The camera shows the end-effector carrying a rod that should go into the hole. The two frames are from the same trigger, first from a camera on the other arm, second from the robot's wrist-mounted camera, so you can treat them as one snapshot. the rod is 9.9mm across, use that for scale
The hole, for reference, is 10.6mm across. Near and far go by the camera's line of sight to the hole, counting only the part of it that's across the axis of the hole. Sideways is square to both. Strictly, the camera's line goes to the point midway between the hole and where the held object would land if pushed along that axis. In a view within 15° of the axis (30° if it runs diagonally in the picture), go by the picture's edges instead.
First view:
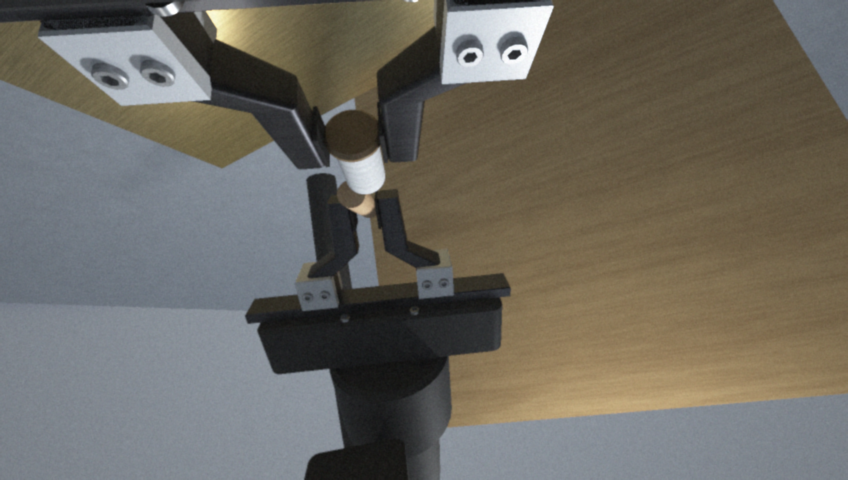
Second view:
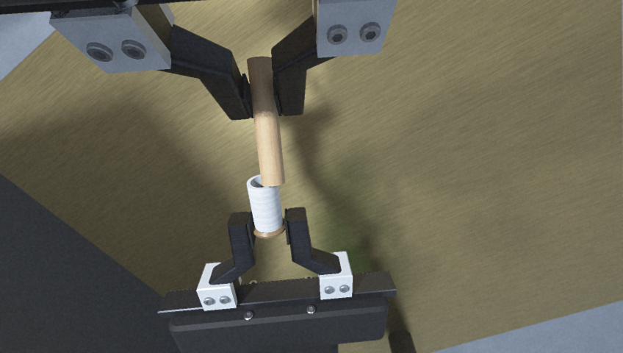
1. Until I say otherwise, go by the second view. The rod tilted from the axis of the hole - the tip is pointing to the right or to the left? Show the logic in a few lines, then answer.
Tip at (273, 183)
30 mm back along its center line: (265, 110)
If it were straight, that would be at (263, 112)
The difference has a component of 2.5 px to the right
At about 2.64 px/mm, that's 2.5 / 2.64 = 0.9 mm
Its rear end leans asin(0.9 / 30) = 2° that way, so its tip points to the left
Answer: Left
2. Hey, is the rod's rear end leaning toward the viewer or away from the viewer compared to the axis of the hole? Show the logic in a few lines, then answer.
If it were straight, the rod would be seen about 61° from end-on
It's seen about 77° from end-on
Its rear end leans 77 - 61 = 16° away from the viewer, so its tip points toward the viewer
Answer: Away
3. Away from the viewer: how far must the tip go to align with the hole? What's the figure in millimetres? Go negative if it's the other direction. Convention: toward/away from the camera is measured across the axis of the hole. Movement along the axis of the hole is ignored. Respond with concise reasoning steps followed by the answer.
The second view: tip at (273, 183), hole at (262, 181)
The first view: tip at (351, 193), hole at (365, 176)
Let g be the gap along the axis, d the offset away from the second view's camera, and s the offset to the right in the second view
s ≈ 4.6 mm
In the second view it looks -1.6 mm out along the axis: 0.88 g + 0.48 d - 0.01 s = -1.6
In the first view it looks 4.4 mm out along the axis: 0.48 g - 0.82 d - 0.32 s = 4.4
Solving: g = 1.6 mm, d = -6.2 mm
Answer: 6.2
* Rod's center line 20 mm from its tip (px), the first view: (359, 200)
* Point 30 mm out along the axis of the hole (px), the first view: (375, 208)
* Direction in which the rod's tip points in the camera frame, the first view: [0.02, -0.01, -1.00]
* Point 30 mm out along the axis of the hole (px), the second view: (251, 114)
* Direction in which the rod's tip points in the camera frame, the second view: [0.08, 0.97, 0.21]
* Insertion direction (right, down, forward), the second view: [0.05, 0.87, 0.48]
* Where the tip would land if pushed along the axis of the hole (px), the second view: (274, 186)
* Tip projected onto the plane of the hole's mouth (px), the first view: (350, 191)
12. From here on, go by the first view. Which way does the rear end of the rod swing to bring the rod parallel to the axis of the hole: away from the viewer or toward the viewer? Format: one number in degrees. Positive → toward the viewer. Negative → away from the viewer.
16
